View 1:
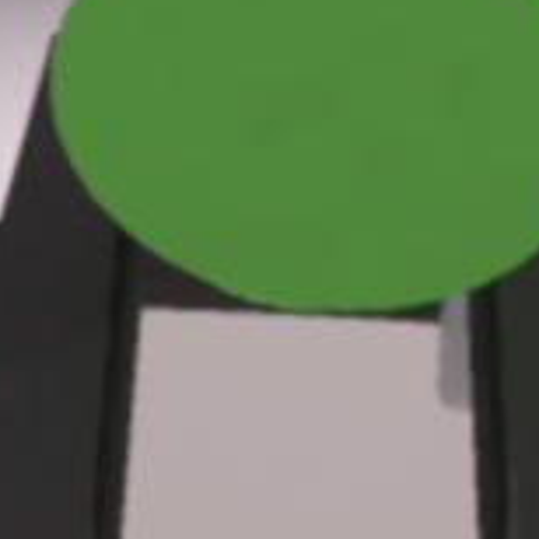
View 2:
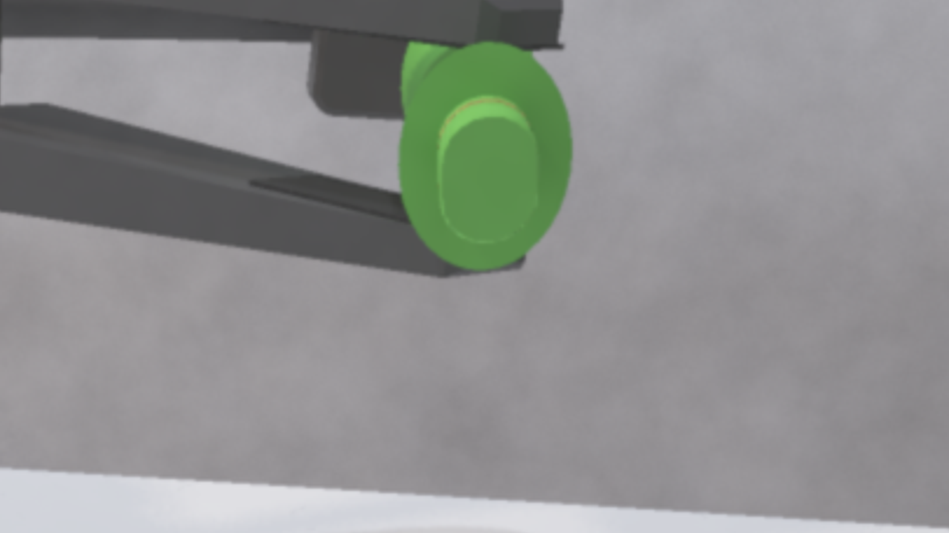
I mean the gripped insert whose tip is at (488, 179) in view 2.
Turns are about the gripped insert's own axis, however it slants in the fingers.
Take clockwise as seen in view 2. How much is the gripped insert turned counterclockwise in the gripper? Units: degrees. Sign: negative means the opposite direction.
8
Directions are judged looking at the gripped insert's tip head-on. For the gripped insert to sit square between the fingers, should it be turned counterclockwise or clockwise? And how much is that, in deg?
8° clockwise
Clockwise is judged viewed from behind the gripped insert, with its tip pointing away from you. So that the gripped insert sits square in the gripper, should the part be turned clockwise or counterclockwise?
counterclockwise
